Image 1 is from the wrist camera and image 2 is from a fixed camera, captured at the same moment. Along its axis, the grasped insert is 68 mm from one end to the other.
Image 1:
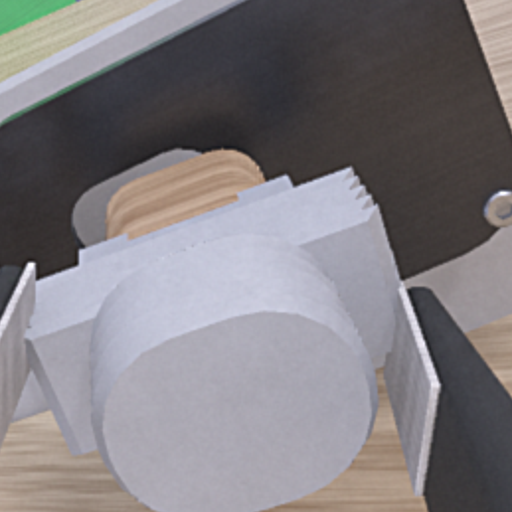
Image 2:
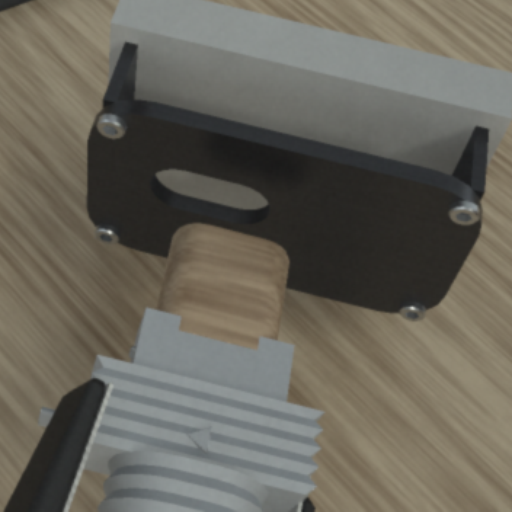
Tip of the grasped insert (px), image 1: (184, 202)
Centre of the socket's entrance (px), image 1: (148, 210)
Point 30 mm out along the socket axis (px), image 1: (145, 276)
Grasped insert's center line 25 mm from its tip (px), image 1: (198, 263)
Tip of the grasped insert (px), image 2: (231, 245)
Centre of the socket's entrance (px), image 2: (209, 197)
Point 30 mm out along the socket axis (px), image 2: (176, 315)
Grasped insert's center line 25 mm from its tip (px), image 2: (211, 355)
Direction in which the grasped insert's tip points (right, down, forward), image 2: [0.17, -0.78, 0.61]
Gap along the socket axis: 12.1 mm
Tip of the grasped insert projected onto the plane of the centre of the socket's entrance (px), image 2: (243, 200)
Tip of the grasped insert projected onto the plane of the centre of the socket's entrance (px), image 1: (183, 179)
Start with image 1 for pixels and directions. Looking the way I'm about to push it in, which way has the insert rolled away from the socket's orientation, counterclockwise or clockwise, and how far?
Clockwise, 6°.
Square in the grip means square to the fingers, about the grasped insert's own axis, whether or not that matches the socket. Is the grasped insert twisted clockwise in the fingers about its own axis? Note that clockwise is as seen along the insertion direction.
No
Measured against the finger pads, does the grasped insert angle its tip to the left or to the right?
Left
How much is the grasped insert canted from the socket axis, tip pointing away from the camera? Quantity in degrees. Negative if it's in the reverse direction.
-1
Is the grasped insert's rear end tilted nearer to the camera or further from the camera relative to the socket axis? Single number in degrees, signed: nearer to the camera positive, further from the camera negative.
-1
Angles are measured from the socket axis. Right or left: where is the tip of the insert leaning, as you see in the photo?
left
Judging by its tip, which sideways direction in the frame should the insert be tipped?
Right
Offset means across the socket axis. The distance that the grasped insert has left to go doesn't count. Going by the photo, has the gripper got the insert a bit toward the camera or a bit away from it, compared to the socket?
A bit toward the camera, 5.3 mm.
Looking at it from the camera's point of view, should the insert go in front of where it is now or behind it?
behind
